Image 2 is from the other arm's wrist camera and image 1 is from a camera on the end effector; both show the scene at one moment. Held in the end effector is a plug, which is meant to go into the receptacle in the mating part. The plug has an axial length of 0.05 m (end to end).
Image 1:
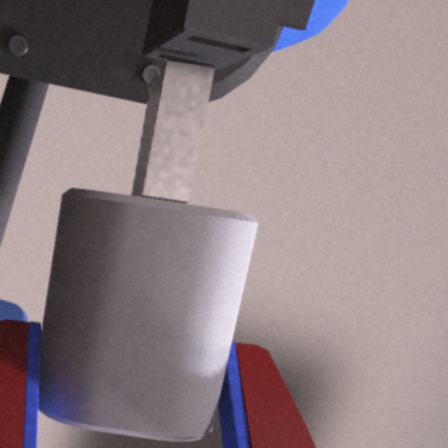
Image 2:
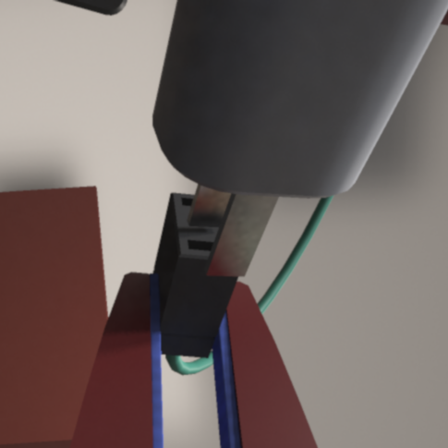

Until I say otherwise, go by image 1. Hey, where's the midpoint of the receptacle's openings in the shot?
[200, 53]

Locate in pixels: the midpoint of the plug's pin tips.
[181, 70]

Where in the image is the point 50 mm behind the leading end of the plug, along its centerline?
[118, 411]

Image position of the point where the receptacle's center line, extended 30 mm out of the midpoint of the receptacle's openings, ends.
[149, 285]

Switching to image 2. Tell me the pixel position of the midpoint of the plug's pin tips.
[213, 248]

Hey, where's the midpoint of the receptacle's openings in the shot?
[205, 223]

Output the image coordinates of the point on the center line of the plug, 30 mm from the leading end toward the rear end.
[281, 62]

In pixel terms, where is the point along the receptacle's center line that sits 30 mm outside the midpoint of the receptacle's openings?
[257, 44]

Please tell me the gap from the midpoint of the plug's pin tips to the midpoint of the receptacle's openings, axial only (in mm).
0.9 mm

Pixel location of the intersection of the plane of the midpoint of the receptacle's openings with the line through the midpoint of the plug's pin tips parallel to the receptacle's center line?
[212, 253]

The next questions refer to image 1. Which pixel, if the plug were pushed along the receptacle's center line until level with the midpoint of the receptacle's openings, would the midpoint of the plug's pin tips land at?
[183, 63]

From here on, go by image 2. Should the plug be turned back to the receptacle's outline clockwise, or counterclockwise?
clockwise

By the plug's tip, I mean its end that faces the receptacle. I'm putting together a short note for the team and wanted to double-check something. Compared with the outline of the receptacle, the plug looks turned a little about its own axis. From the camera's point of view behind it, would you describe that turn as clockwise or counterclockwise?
Counterclockwise

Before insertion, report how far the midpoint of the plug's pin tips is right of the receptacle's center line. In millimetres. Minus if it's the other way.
2.6

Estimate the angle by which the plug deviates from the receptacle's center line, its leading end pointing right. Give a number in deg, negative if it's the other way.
-2

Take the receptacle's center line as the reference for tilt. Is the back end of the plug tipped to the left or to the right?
right

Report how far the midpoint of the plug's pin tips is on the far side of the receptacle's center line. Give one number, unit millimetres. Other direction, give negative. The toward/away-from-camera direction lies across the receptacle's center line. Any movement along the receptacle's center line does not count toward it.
-7.7

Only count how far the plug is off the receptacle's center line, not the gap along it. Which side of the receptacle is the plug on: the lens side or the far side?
the lens side

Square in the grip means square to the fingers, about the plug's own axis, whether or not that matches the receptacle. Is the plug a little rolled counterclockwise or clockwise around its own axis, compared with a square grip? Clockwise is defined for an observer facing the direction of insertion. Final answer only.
counterclockwise

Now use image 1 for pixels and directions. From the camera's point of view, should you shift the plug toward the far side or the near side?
The near side

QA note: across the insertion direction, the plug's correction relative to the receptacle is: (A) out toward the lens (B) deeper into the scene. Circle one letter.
A
